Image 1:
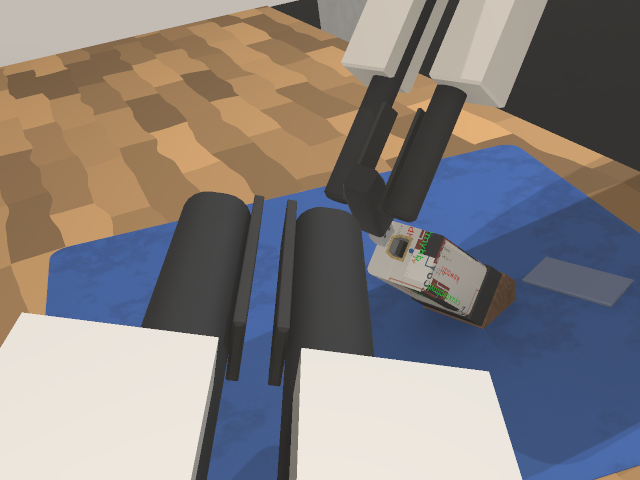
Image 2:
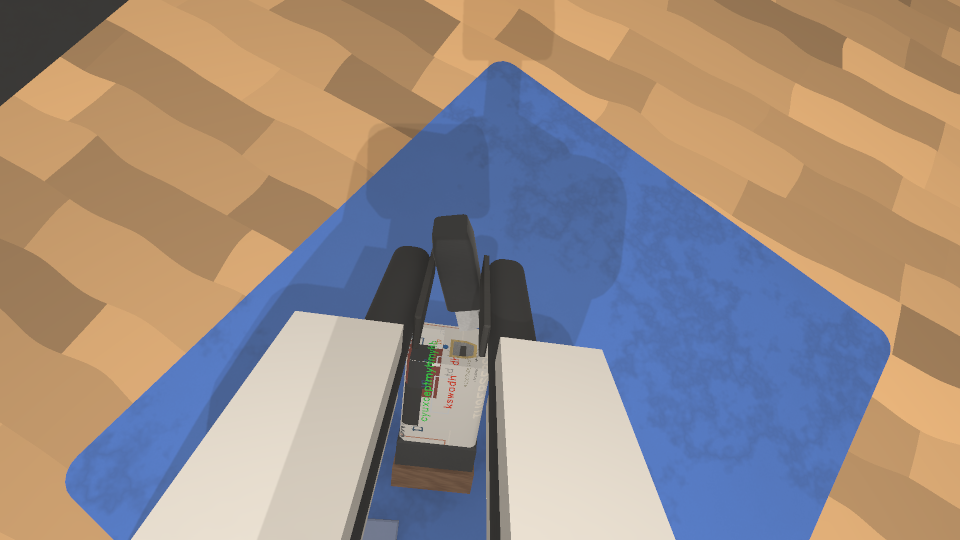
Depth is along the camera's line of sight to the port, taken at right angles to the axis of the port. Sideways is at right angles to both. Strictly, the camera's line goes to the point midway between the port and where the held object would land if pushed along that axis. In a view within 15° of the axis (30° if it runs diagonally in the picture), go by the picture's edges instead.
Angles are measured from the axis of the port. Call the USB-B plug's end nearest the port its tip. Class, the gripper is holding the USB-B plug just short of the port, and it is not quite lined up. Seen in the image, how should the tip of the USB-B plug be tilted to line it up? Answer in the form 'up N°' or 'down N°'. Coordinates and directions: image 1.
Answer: up 18°

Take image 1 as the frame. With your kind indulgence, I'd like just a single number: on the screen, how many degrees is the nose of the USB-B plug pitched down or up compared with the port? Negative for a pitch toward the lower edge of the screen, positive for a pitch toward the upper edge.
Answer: -18°

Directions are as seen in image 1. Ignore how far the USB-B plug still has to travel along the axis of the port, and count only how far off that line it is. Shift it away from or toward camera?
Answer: Toward

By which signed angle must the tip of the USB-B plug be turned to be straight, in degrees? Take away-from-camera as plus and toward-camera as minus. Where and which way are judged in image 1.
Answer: -12°
